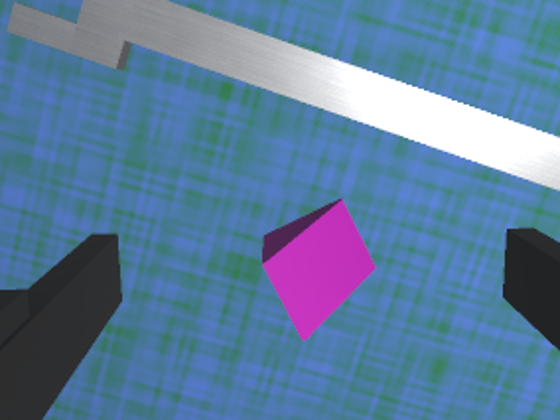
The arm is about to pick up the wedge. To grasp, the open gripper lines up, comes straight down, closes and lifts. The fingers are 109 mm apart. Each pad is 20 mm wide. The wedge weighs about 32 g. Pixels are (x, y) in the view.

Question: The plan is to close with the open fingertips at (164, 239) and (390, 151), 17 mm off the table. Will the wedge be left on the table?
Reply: Yes
